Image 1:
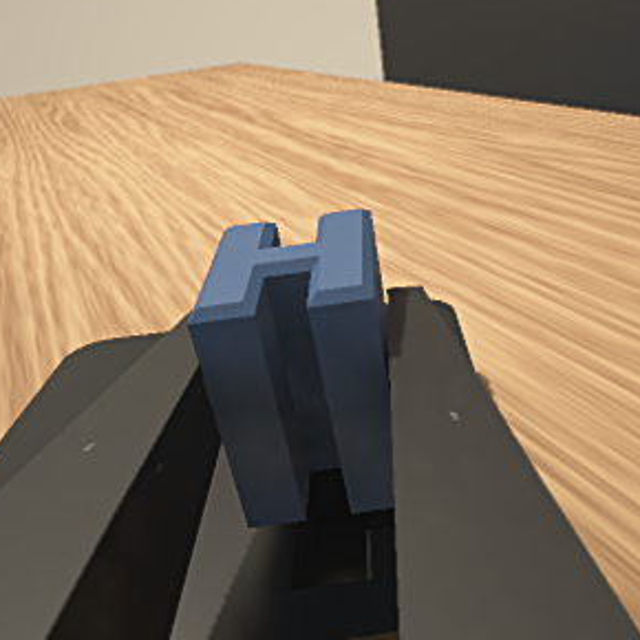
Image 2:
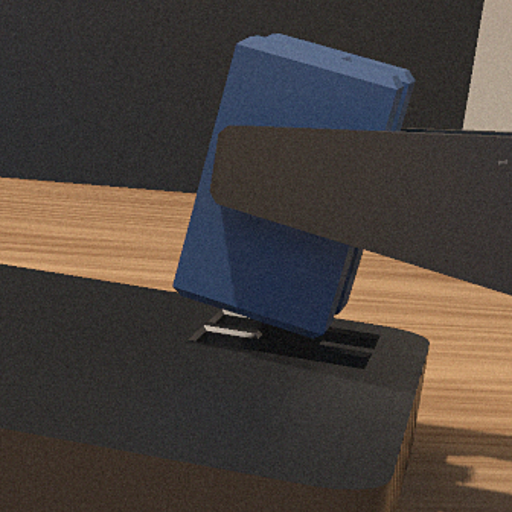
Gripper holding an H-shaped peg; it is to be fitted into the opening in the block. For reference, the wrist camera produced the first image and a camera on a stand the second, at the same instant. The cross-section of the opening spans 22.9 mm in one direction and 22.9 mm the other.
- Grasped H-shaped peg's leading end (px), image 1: x=333, y=457
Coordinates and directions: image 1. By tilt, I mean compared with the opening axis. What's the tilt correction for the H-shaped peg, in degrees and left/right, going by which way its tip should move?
3° left
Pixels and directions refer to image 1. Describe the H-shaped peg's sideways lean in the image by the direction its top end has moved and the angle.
Left, 3°
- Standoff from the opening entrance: 5.3 mm
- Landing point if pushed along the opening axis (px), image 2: x=255, y=340
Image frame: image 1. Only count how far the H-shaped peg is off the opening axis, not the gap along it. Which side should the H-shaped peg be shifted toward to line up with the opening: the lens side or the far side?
the lens side
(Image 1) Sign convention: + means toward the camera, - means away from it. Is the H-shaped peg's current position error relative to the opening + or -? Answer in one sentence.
The error is -.
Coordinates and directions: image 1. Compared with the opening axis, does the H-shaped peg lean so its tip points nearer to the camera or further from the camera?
Further
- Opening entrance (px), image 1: x=378, y=502
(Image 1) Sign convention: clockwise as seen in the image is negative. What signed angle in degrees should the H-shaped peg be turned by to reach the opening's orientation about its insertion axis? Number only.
2
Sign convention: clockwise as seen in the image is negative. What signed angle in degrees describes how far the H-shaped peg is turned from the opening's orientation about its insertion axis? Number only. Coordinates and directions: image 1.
-2
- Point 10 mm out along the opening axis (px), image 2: x=298, y=268
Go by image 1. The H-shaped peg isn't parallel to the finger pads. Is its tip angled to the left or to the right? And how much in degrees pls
Right, 4 degrees
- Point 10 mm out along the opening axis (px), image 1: x=370, y=441
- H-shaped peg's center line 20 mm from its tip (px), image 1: x=309, y=346
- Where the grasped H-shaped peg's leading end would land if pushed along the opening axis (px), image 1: x=337, y=488
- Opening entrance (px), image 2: x=288, y=337
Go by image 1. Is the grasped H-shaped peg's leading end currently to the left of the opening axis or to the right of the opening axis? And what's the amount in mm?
Left, 5.5 mm
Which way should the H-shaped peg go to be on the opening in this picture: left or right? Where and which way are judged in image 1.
right
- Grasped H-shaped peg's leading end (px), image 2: x=260, y=303
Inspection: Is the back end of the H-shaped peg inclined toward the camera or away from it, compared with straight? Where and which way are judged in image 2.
The back end is inclined 3° toward the camera.
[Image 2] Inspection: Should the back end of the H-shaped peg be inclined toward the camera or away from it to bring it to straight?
The back end should be inclined 3° away from the camera.
